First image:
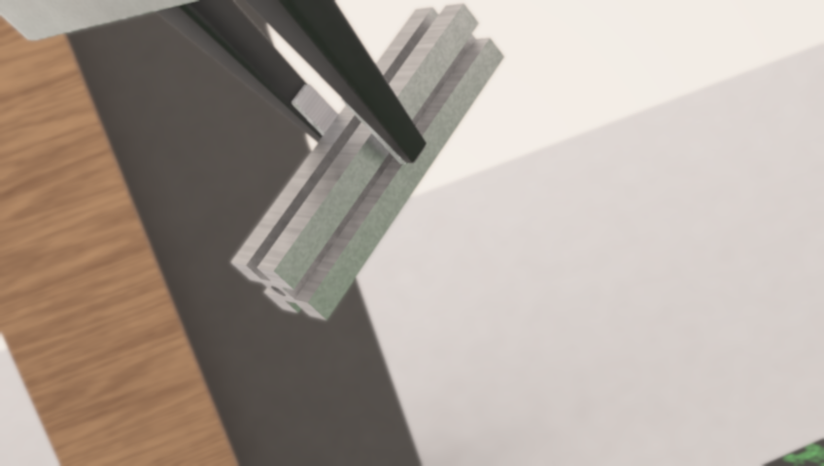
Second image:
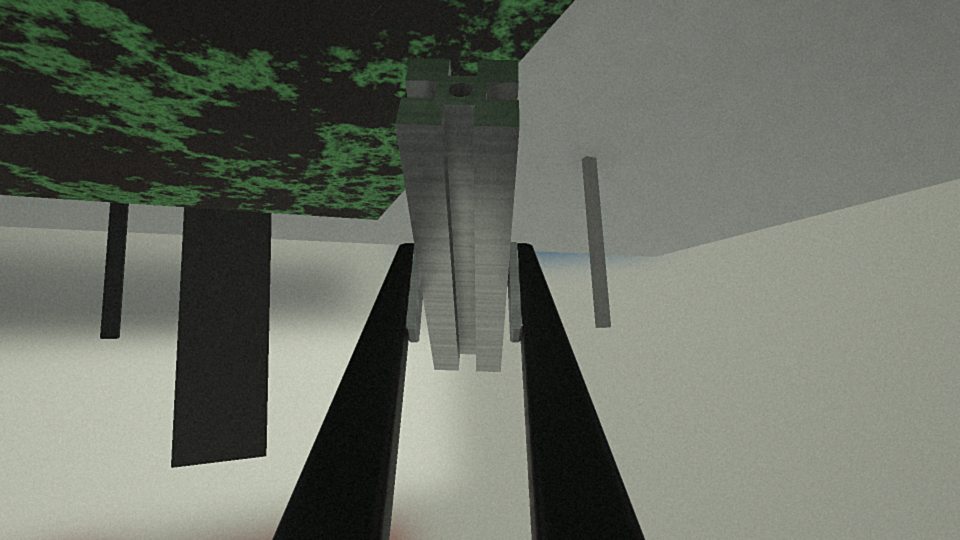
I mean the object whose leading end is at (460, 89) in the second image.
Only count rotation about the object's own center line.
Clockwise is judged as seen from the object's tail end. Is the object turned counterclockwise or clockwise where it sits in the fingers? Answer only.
counterclockwise
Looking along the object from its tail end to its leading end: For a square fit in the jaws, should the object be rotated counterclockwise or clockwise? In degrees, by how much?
2° clockwise
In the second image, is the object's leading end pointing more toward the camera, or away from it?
toward
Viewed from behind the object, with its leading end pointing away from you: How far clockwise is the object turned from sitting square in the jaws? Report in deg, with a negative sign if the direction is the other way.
-2
